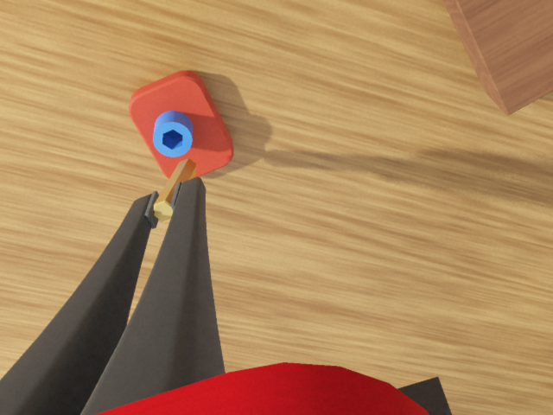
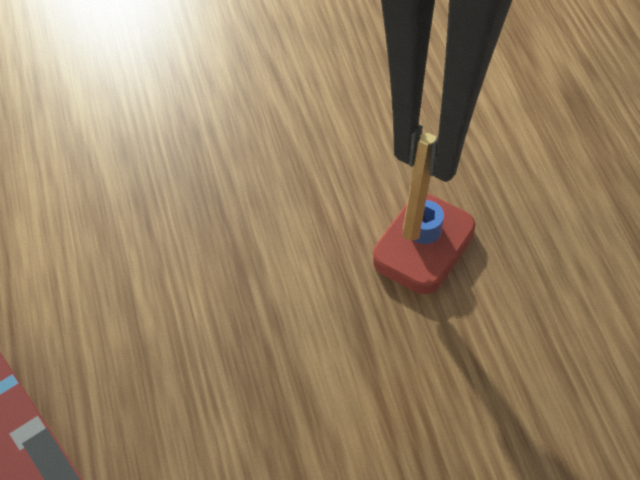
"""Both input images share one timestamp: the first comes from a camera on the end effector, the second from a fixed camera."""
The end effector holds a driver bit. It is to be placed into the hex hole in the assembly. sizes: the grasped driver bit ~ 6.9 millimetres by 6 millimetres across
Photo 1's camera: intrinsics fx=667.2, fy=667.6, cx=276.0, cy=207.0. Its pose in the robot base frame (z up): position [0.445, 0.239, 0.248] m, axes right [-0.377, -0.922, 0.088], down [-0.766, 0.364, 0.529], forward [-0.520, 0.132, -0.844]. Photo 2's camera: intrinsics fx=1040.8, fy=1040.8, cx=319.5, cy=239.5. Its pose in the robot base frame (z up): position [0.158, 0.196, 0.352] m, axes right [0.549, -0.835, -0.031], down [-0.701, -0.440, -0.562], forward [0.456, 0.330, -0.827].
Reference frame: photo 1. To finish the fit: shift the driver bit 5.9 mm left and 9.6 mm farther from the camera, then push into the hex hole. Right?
No. That move goes the wrong way. Tilt the driver bit's tail end 8.4° right and 10.8° farther from the camera, pivoting on its tip. Move the driver bit 5.9 mm left and 9.6 mm closer to the camera. Then push it straight in.
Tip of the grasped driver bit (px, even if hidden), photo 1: (188, 167)
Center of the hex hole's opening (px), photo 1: (172, 139)
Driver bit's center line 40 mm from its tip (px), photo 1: (166, 207)
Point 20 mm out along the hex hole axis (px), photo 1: (169, 168)
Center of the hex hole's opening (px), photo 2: (425, 214)
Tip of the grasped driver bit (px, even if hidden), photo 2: (410, 235)
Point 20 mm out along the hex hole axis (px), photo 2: (428, 181)
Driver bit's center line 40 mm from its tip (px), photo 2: (426, 147)
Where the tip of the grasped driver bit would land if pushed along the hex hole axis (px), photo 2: (410, 236)
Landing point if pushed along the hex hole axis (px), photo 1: (188, 166)
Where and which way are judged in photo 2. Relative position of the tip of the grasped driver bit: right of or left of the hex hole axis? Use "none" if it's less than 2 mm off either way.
Left
